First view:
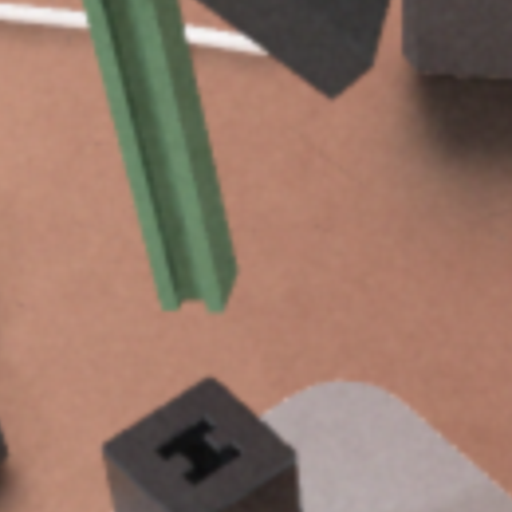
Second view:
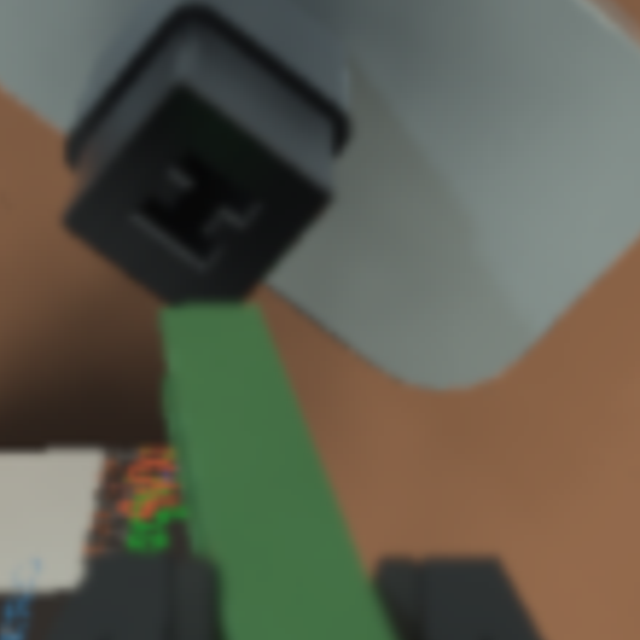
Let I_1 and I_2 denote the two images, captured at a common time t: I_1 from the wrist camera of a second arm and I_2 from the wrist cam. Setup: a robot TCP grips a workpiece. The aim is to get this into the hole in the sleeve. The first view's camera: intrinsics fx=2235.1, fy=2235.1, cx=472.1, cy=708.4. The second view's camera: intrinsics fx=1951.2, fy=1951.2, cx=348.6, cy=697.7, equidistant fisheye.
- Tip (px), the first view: [201, 293]
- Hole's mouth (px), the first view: [199, 449]
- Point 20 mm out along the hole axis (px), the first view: [183, 343]
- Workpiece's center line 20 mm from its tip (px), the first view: [167, 150]
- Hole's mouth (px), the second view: [196, 210]
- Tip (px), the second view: [209, 350]
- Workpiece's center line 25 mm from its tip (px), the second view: [240, 456]
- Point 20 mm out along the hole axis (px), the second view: [184, 293]
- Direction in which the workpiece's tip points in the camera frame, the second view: [-0.15, -0.45, 0.88]
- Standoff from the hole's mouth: 26.5 mm
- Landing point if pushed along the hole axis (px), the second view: [222, 232]
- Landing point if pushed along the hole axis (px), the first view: [220, 438]
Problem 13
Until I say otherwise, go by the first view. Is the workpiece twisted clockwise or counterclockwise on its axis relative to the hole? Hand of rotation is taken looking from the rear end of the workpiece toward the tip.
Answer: Counterclockwise
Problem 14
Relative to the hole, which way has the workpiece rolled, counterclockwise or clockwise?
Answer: Counterclockwise
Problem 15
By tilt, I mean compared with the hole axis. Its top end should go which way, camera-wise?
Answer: Toward the camera.
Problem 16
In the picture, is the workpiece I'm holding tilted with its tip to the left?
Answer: No
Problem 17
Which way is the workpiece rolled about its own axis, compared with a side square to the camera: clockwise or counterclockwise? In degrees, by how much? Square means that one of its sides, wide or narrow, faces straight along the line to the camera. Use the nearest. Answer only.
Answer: 22° clockwise
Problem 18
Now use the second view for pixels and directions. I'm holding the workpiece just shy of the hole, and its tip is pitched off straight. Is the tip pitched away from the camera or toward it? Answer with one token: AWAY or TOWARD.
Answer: AWAY
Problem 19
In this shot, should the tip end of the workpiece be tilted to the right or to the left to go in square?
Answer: It should be tilted to the right.
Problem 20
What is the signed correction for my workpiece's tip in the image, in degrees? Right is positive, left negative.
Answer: 6°
